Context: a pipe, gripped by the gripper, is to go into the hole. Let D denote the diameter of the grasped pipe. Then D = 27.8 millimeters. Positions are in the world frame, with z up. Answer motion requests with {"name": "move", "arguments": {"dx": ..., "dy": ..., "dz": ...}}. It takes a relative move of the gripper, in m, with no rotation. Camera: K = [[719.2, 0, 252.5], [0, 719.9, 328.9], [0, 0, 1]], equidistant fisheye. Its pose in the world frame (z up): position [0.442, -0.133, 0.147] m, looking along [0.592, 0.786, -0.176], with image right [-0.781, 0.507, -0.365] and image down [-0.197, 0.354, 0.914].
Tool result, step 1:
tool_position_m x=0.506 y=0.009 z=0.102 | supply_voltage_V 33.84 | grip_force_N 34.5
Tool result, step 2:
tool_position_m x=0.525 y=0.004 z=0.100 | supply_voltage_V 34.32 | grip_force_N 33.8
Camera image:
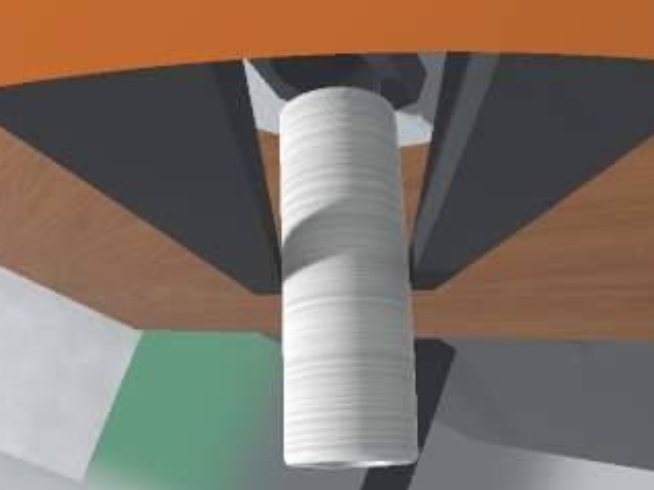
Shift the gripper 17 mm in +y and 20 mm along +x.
{"name": "move", "arguments": {"dx": 0.020, "dy": 0.017, "dz": 0.000}}

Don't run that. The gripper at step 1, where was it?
x=0.506 y=0.009 z=0.102

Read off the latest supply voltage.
34.32 V

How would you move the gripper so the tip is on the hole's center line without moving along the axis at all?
{"name": "move", "arguments": {"dx": 0.003, "dy": -0.008, "dz": 0.000}}
